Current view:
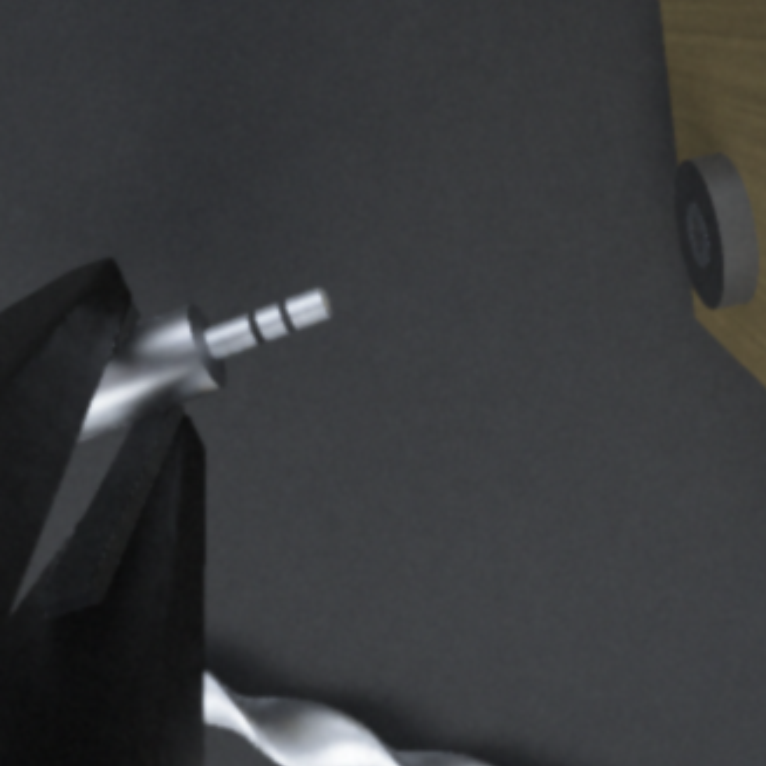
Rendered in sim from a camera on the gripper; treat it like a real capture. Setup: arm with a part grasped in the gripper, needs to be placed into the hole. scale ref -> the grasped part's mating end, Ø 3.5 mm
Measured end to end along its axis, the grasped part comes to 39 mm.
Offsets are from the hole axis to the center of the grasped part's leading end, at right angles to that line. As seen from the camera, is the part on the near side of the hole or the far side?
near
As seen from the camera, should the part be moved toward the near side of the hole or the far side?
far
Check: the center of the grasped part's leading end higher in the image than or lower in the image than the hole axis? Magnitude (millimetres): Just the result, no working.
higher, 1.1 mm
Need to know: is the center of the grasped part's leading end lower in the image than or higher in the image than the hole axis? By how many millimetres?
higher, 1.1 mm
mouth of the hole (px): [697, 235]
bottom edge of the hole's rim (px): [701, 253]
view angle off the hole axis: 75 degrees
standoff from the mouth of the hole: 40.8 mm
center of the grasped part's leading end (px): [328, 301]
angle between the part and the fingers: 88 degrees
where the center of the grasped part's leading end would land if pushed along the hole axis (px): [700, 224]
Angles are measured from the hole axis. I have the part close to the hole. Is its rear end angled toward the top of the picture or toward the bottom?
Bottom
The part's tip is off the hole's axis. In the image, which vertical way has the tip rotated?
Up
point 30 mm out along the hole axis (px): [428, 290]
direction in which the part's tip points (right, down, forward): [0.94, -0.35, -0.02]
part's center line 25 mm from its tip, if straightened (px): [102, 347]
